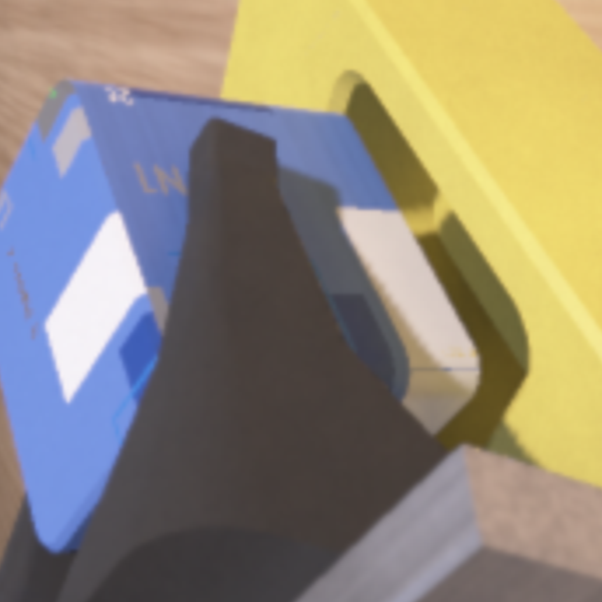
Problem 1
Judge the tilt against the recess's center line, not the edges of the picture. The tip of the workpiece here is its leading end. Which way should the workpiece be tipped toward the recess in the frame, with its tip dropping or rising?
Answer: rising

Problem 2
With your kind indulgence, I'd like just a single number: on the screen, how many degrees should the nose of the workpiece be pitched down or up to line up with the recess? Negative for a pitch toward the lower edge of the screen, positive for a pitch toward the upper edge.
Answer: +11°

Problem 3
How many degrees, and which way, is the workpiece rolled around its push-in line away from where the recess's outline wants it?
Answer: 2° clockwise.

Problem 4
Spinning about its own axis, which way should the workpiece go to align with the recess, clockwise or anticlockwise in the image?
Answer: It should go anticlockwise.

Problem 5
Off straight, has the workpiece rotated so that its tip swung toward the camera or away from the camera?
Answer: Away from the camera

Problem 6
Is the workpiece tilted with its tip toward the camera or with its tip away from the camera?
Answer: It's tilted 15° with its tip away from the camera.

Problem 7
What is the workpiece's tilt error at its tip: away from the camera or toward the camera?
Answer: The tip is off by 15° away from the camera.

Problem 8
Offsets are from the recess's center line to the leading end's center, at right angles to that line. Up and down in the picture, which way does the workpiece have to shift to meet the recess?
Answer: Up
